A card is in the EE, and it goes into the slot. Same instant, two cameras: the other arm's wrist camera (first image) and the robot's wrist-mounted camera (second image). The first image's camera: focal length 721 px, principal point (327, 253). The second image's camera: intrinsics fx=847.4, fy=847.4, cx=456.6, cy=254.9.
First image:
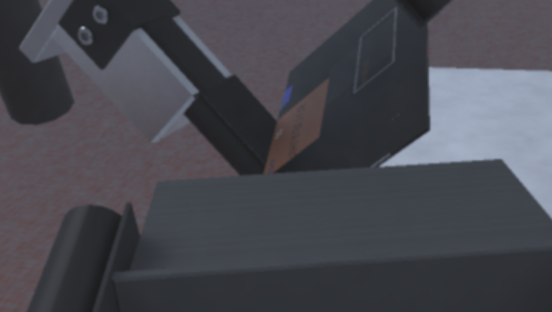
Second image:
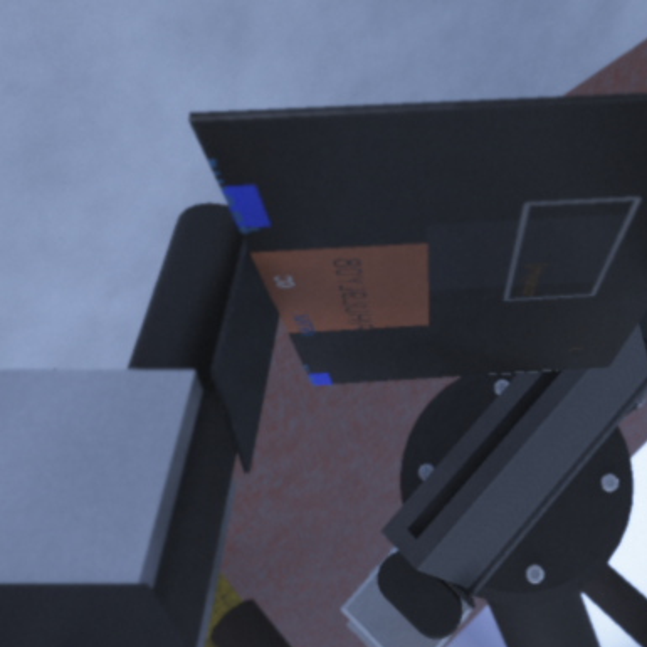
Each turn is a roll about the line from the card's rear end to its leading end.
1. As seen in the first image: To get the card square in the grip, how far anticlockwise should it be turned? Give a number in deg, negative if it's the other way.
4

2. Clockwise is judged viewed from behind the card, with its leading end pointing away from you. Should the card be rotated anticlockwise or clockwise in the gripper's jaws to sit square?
clockwise

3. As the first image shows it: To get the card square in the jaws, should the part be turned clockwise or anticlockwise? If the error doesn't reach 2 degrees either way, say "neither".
anticlockwise

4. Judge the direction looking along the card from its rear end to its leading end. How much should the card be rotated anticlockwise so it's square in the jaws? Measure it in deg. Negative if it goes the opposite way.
-4
